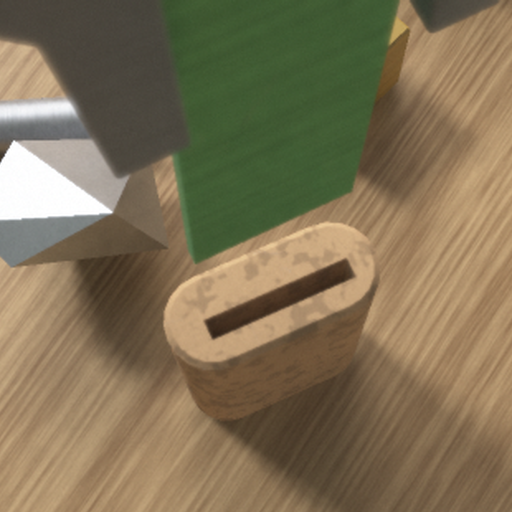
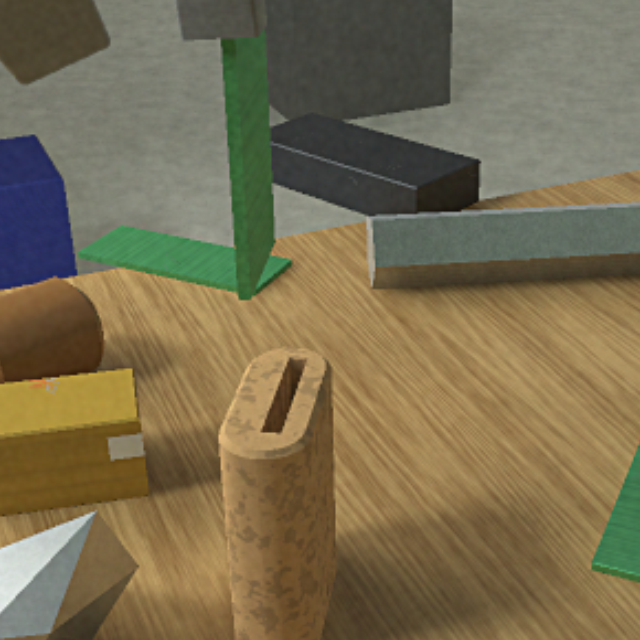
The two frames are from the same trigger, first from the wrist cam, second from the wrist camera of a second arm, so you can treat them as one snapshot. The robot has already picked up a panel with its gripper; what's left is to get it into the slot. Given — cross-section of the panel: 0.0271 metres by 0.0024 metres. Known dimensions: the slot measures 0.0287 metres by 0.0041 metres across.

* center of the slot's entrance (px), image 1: [280, 298]
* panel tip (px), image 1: [270, 221]
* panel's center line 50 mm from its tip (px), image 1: [281, 34]
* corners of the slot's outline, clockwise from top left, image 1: [203, 320], [346, 257], [356, 277], [212, 340]
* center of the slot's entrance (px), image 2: [285, 393]
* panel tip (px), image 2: [257, 269]
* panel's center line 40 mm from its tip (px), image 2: [245, 60]
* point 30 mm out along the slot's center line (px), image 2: [278, 259]
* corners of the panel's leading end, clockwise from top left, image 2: [263, 242], [275, 242], [251, 300], [238, 300]
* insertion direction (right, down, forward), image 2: [0.02, 0.87, 0.50]
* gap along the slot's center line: 0.0274 m
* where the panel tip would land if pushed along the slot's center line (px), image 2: [264, 391]
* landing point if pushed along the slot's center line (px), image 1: [271, 277]
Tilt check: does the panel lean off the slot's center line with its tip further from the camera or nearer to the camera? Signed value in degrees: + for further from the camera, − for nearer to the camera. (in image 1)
-1
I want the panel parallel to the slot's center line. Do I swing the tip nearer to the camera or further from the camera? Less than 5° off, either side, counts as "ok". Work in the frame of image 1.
ok
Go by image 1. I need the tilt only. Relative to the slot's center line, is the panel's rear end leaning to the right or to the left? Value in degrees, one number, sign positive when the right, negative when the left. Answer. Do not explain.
1
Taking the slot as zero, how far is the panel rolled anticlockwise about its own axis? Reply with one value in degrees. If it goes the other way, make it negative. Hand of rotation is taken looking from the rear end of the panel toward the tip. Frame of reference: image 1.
2
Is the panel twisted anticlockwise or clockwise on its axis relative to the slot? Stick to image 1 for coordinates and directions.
anticlockwise
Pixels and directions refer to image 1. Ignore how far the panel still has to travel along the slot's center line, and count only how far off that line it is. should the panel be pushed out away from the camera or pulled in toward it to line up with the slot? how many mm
pulled in toward the camera, 3.9 mm
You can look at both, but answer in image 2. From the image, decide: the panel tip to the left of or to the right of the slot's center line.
left
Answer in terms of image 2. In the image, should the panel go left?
No
